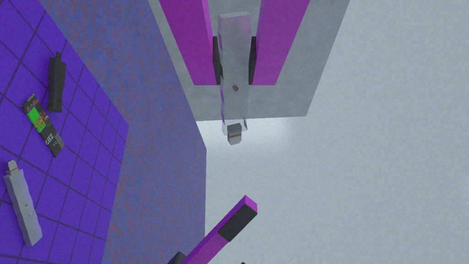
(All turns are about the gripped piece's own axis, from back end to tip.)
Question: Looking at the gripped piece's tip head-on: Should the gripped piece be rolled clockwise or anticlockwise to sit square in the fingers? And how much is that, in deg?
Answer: 20° anticlockwise
